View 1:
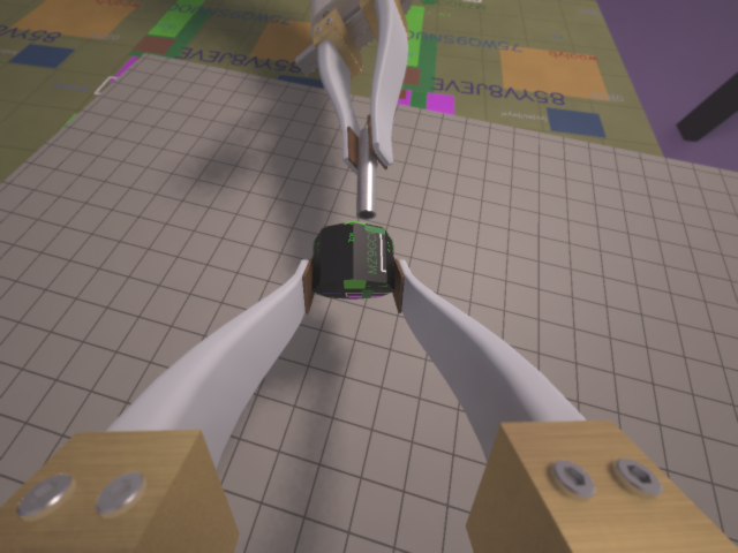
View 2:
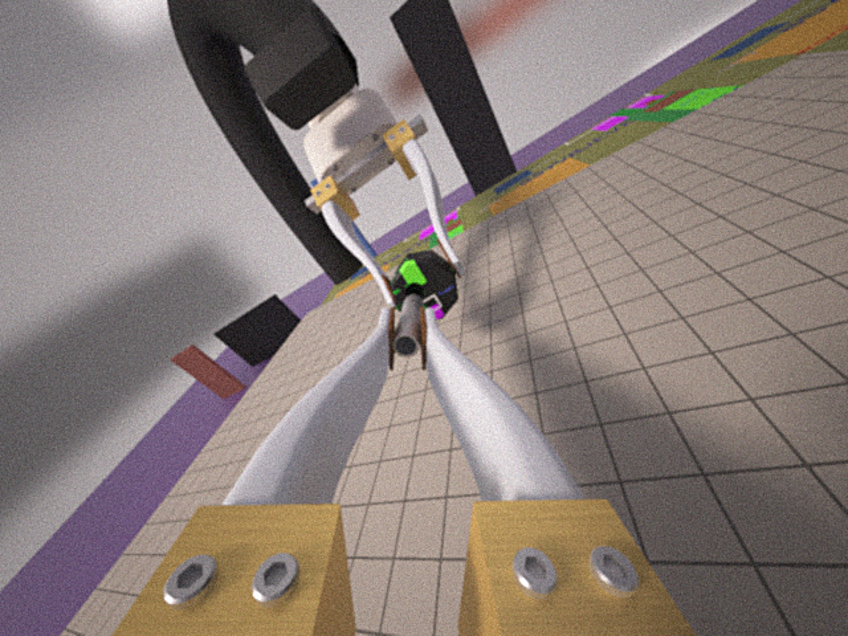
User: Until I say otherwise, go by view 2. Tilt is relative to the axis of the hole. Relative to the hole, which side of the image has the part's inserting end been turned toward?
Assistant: Right

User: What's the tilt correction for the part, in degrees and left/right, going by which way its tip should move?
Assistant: 2° left

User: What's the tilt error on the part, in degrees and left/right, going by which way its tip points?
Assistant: 2° right

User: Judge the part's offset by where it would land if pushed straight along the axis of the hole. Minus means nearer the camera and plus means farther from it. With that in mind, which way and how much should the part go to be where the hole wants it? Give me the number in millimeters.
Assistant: -3 mm

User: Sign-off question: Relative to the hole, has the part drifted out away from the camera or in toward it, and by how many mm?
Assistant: Out away from the camera, 3 mm

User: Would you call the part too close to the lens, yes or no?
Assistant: No
